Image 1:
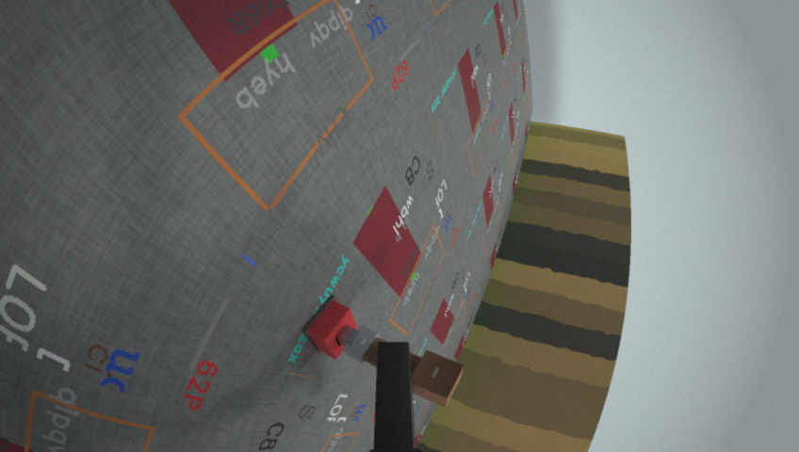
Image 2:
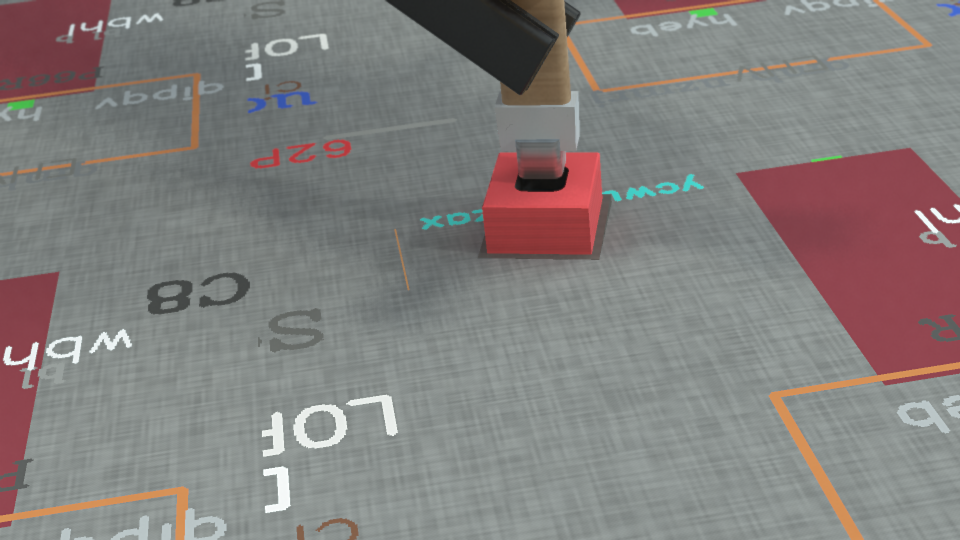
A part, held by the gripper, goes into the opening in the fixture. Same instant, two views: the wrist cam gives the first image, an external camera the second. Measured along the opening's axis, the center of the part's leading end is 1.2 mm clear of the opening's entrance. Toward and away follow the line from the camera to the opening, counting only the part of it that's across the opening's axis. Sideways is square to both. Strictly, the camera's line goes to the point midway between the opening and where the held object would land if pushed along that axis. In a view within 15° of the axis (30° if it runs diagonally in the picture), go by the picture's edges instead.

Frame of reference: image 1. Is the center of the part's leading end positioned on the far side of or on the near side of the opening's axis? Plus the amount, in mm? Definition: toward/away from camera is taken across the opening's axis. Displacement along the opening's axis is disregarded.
2.3 mm to the near side
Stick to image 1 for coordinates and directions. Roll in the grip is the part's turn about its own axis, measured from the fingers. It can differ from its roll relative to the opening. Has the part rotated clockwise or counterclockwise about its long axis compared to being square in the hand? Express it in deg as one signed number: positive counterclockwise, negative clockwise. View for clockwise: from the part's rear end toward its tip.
16
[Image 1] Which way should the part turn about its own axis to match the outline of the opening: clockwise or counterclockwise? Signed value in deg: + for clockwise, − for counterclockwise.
0
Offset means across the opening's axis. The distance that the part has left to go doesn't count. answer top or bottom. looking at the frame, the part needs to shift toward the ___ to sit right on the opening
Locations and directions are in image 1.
bottom
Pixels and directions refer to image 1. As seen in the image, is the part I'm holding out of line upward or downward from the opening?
upward
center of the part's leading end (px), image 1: (343, 334)
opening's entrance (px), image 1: (343, 335)
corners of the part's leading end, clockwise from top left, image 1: (346, 323), (350, 332), (340, 344), (336, 336)
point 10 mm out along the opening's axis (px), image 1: (357, 343)
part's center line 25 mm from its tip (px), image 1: (382, 354)
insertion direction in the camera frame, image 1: [-0.85, -0.26, 0.45]
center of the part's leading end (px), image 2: (542, 168)
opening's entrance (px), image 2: (541, 178)
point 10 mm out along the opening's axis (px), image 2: (538, 139)
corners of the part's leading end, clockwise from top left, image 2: (524, 157), (566, 157), (561, 179), (518, 179)
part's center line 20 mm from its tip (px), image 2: (535, 88)
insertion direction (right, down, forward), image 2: [0.10, 0.82, 0.56]
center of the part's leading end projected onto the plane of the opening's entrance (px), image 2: (542, 172)
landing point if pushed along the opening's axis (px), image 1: (342, 333)
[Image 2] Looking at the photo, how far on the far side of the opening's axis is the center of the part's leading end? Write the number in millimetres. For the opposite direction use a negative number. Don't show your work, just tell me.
2.3
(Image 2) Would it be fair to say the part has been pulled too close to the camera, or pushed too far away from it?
pushed
